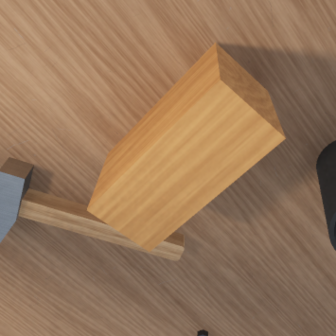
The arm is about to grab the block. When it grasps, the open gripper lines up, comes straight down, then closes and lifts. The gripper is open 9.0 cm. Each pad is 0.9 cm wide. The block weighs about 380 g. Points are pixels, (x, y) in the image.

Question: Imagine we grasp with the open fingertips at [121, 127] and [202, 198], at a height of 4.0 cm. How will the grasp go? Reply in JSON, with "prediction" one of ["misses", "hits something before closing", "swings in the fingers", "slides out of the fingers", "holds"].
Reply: {"prediction": "holds"}
